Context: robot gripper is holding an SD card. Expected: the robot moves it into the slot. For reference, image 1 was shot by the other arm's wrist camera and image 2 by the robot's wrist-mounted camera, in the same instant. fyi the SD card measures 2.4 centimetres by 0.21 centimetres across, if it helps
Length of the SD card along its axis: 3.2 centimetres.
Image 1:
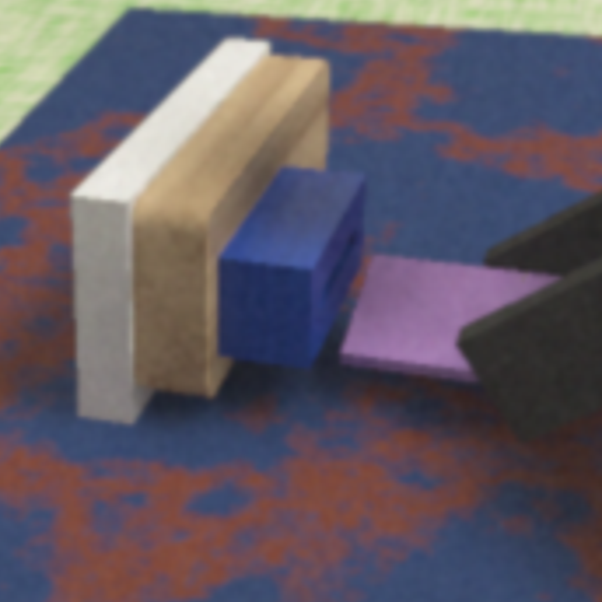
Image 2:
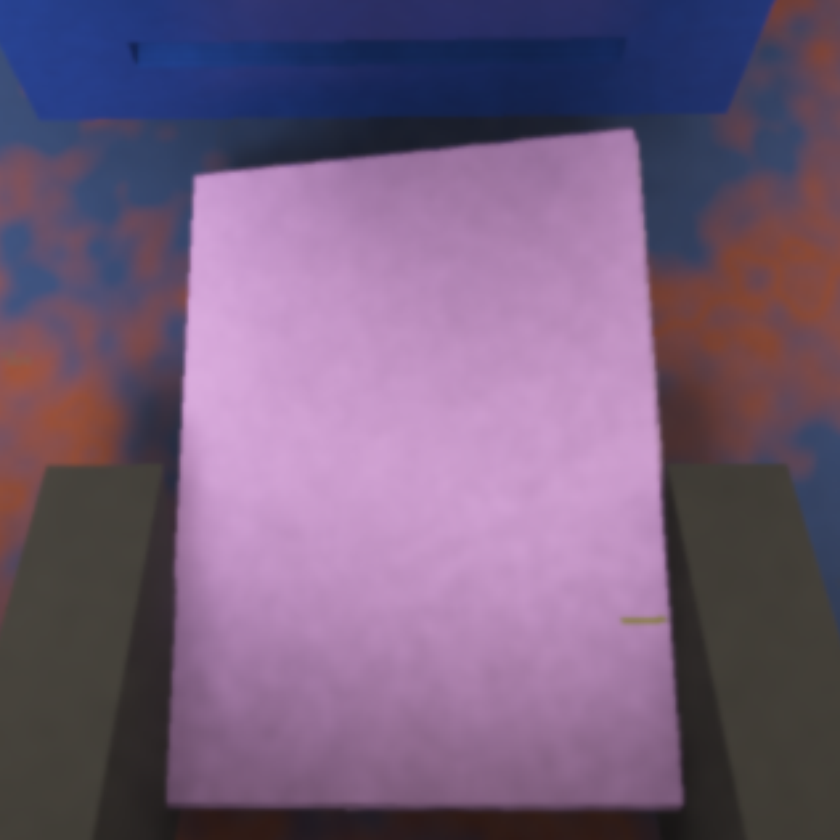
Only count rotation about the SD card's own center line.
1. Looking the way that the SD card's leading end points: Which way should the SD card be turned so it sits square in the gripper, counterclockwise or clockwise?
clockwise

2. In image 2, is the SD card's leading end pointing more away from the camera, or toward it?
away

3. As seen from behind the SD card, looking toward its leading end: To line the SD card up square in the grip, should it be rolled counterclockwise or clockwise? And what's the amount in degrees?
14 degrees clockwise

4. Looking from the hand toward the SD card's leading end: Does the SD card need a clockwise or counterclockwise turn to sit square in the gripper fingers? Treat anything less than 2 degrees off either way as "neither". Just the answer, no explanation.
clockwise

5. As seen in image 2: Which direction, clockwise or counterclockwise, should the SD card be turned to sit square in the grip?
clockwise
